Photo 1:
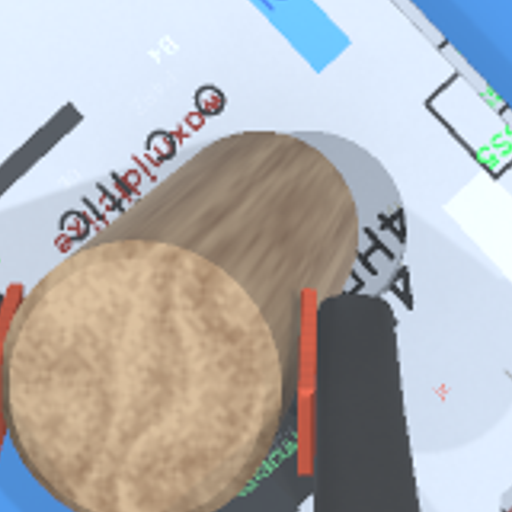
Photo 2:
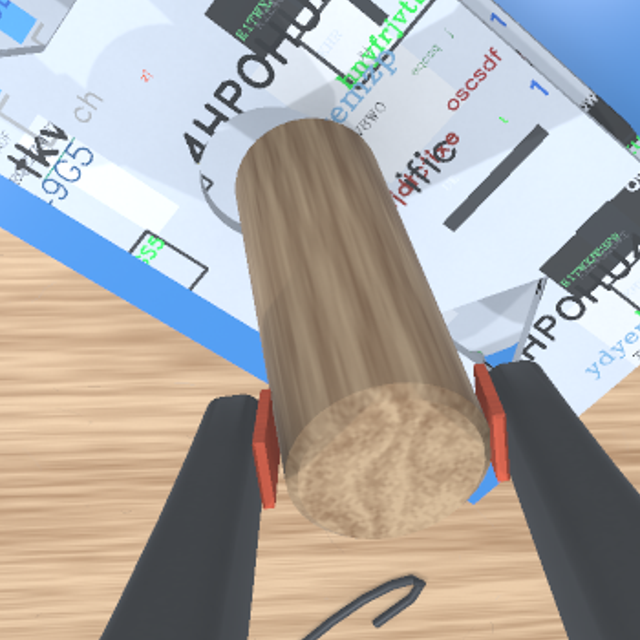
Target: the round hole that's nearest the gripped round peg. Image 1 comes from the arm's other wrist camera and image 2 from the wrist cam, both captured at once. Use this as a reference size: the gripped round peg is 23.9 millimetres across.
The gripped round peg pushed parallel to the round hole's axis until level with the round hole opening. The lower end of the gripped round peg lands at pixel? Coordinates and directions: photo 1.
(263, 222)
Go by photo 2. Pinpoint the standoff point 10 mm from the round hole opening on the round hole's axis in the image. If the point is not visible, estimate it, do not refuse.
(274, 205)
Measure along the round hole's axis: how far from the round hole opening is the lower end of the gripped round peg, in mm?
2.8 mm
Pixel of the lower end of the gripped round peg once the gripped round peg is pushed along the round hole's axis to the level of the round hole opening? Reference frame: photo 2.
(306, 175)
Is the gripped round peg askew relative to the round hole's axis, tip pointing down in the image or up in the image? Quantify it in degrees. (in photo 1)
Down, 2 degrees
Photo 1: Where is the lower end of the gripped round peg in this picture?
(262, 227)
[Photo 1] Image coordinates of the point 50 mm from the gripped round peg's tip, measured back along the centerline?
(181, 330)
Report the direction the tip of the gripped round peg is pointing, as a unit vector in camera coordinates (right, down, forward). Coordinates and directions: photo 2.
[-0.17, -0.62, 0.76]
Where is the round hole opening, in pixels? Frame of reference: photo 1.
(308, 229)
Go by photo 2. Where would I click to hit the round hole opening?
(273, 176)
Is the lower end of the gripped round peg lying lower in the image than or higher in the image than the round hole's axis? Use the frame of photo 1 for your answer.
Higher
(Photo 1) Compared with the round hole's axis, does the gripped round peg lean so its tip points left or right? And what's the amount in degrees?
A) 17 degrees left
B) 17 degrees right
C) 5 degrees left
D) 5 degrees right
D
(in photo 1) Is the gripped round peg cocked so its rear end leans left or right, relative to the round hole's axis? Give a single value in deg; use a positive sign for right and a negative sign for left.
-5
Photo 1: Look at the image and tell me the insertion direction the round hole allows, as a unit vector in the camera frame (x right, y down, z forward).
[0.03, -0.01, 1.00]
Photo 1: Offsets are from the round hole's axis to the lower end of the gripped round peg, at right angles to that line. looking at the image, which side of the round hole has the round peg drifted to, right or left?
left
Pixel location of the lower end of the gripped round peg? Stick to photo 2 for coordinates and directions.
(307, 183)
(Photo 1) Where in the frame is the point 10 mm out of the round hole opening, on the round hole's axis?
(304, 248)
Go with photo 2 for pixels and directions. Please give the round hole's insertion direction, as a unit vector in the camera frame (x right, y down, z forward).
[-0.08, -0.61, 0.78]
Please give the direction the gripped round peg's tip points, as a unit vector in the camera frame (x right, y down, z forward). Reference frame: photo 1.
[0.12, 0.02, 0.99]
